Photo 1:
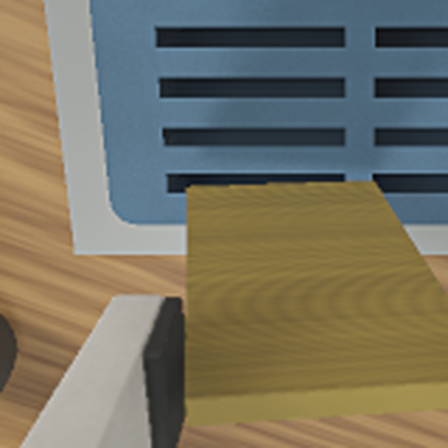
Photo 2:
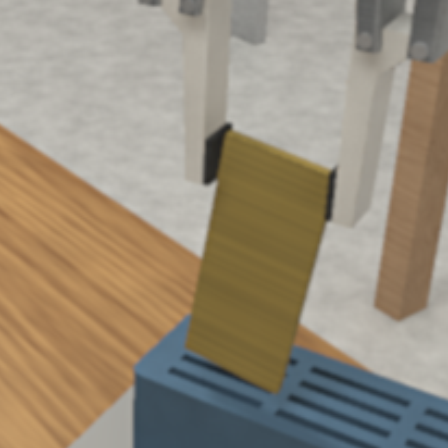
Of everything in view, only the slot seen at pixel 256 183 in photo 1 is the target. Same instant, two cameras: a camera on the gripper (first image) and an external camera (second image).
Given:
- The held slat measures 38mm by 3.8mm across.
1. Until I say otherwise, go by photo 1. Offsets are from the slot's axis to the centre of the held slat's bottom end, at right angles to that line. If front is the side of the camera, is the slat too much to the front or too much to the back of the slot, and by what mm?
Too much to the front, 2.4 mm.
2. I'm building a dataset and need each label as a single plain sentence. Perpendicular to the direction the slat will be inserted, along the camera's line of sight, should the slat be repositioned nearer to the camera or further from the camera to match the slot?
It should be repositioned further from the camera.
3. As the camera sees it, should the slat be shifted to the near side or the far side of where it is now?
the far side
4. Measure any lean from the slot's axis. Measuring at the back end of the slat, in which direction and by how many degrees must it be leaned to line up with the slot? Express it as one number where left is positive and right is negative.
+7.8°
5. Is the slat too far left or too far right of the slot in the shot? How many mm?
Right, 5.5 mm
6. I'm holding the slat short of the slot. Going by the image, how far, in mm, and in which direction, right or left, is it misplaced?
5.5 mm, right
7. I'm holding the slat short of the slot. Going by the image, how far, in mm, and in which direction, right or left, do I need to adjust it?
5.5 mm, left
